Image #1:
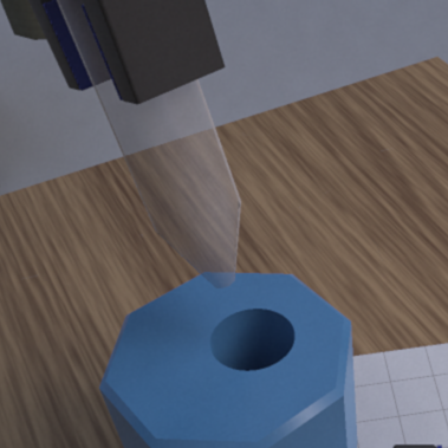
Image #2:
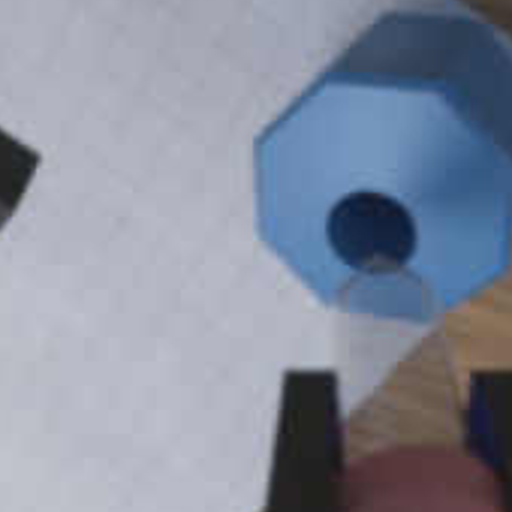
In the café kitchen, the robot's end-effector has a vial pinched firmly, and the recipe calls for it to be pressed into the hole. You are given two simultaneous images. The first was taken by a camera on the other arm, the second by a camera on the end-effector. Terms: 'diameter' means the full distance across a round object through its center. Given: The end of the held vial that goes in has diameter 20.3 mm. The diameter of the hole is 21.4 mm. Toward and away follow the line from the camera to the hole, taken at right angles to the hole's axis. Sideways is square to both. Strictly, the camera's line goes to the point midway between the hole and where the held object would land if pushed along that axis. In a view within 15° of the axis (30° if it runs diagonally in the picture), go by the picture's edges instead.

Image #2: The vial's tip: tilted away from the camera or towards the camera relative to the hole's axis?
Away
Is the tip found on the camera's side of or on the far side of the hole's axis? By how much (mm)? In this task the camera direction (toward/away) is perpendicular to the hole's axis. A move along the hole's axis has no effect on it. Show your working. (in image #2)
Image #2: tip at (376, 265), hole at (370, 233)
Image #1: tip at (224, 282), hole at (252, 338)
Let g be the gap along the axis, d the offset away from image #2's camera, and s the offset to the right in image #2
s ≈ 4.2 mm
In image #2 it looks 5.3 mm out along the axis: 0.51 g + 0.86 d - 0.02 s = 5.3
In image #1 it looks 14.4 mm out along the axis: 0.69 g + 0.08 d + 0.72 s = 14.4
Solving: g = 16.9 mm, d = -3.8 mm
Final answer: 3.8 mm to the camera's side
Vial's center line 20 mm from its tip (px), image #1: (195, 207)
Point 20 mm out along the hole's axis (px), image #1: (241, 280)
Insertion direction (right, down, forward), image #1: [0.01, 0.69, 0.73]
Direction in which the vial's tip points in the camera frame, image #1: [0.23, 0.81, 0.54]
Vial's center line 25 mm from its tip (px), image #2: (386, 332)
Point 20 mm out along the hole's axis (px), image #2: (347, 276)
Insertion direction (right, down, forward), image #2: [0.31, -0.46, 0.84]
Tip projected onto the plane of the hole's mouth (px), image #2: (394, 229)
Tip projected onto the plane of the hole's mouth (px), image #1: (234, 330)
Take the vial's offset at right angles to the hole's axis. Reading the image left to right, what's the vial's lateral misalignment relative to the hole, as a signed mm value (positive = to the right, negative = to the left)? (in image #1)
-4.1 mm
